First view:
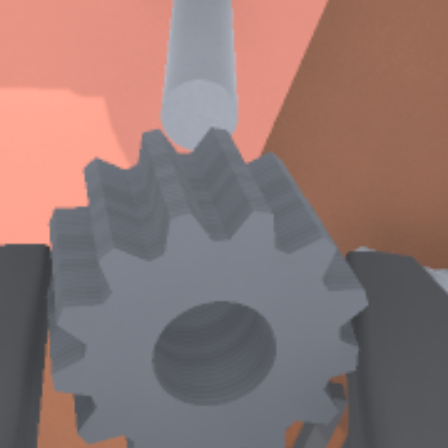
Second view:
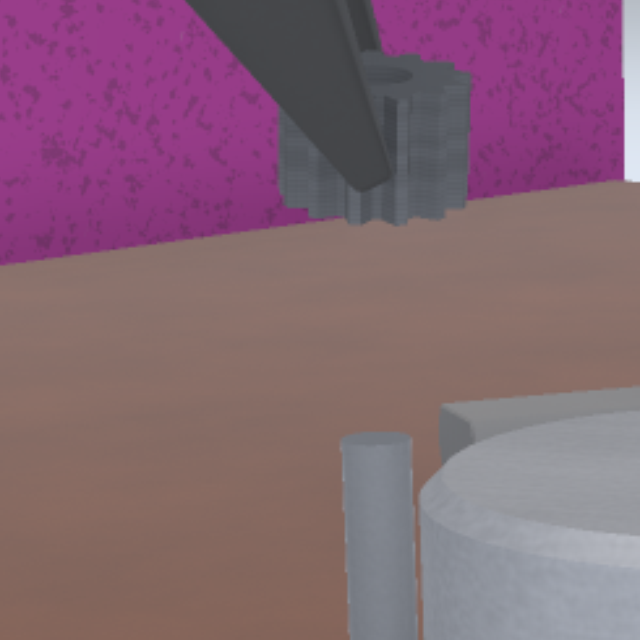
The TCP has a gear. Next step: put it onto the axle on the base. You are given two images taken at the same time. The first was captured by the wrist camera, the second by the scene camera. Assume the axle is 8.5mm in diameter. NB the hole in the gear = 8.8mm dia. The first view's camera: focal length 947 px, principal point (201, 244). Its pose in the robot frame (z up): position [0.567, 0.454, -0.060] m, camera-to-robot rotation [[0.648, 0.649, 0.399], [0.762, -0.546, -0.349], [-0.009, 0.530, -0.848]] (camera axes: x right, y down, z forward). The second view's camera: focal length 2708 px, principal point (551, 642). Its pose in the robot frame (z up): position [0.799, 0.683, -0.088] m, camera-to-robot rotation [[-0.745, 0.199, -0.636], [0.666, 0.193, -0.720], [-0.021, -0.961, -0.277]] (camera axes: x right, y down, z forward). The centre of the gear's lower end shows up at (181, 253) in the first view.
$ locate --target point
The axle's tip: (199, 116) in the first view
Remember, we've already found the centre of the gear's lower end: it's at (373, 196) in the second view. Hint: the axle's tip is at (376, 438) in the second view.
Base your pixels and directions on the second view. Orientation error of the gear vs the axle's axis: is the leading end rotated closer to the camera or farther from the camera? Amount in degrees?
Farther, 10.7°
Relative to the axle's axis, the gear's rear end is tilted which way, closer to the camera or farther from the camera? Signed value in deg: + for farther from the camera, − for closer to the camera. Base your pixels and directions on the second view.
-10.7
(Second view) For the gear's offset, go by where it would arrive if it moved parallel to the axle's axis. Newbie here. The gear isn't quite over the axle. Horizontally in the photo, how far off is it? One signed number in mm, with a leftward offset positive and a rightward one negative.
-1 mm
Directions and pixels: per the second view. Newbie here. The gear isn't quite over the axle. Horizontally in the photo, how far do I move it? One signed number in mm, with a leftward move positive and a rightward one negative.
+1 mm
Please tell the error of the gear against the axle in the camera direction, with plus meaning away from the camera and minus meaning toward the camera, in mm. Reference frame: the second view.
+1 mm
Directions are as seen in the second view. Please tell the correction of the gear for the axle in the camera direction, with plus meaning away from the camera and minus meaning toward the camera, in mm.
-1 mm
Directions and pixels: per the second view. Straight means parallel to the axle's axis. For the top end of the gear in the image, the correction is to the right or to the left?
left
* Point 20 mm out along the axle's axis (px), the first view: (197, 206)
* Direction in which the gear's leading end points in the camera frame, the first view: [-0.17, -0.47, 0.87]
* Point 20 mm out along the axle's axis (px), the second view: (369, 275)
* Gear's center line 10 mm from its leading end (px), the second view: (375, 115)
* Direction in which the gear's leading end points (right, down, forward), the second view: [-0.04, 0.89, 0.45]
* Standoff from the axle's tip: 29 mm
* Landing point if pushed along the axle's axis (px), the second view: (383, 436)
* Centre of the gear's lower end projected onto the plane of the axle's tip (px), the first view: (188, 109)
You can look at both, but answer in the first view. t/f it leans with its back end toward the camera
true
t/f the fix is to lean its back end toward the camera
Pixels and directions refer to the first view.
false
